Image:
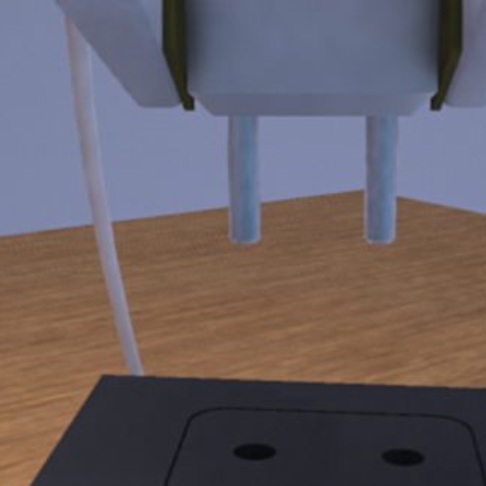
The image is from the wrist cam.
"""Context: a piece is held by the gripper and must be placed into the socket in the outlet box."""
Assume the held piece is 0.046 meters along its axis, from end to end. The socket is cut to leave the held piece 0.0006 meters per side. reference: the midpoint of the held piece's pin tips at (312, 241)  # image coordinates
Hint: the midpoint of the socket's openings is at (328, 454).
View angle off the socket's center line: 67°
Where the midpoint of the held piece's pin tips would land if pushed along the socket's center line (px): (308, 388)
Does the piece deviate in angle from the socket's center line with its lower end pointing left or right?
Right
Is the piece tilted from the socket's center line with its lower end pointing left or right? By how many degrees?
Right, 2°
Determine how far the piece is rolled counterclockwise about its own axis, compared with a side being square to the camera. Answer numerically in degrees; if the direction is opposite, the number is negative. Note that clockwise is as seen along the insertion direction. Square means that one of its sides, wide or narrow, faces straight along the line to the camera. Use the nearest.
0
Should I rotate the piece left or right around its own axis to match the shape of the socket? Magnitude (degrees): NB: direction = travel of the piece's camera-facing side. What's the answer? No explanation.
Left, 2°
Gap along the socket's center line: 22.0 mm
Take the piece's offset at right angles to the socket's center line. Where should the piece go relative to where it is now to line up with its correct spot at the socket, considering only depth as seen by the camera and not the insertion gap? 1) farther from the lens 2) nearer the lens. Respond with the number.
2
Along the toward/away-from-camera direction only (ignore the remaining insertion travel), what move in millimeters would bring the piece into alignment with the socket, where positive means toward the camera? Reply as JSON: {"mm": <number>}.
{"mm": 25.1}
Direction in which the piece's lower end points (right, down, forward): [0.00, 0.92, 0.39]
